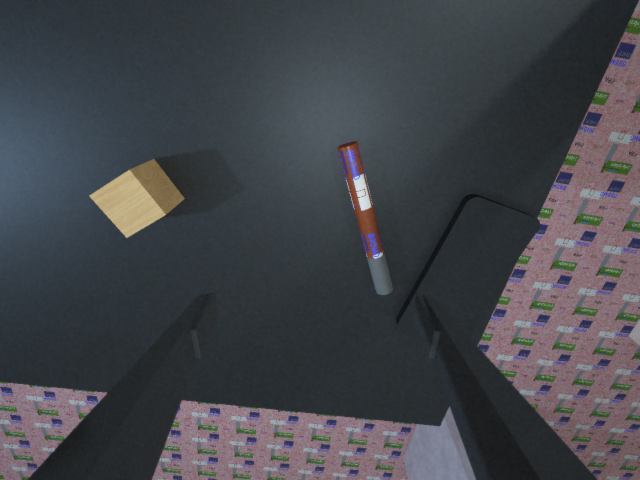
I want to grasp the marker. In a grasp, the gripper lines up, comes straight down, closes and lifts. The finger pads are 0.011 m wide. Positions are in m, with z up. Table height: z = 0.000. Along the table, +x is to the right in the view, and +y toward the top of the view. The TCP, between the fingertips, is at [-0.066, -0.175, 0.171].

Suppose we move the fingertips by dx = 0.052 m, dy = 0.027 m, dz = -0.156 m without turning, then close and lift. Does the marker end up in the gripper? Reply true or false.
false

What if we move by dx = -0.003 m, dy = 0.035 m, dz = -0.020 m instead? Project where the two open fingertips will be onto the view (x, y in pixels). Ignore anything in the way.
[211, 196] and [403, 197]

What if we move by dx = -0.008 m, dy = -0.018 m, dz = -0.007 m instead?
[207, 330] and [383, 331]

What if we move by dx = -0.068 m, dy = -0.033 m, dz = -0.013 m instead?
[83, 348] and [247, 348]

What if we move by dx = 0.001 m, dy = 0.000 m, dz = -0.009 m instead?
[224, 291] and [409, 291]

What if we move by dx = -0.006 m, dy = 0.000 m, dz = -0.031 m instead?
[222, 263] and [382, 264]

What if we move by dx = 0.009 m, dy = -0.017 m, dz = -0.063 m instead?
[268, 262] and [397, 263]

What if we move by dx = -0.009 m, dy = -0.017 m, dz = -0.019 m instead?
[212, 311] and [376, 311]

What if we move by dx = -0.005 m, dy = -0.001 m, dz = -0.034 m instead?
[226, 260] and [383, 261]
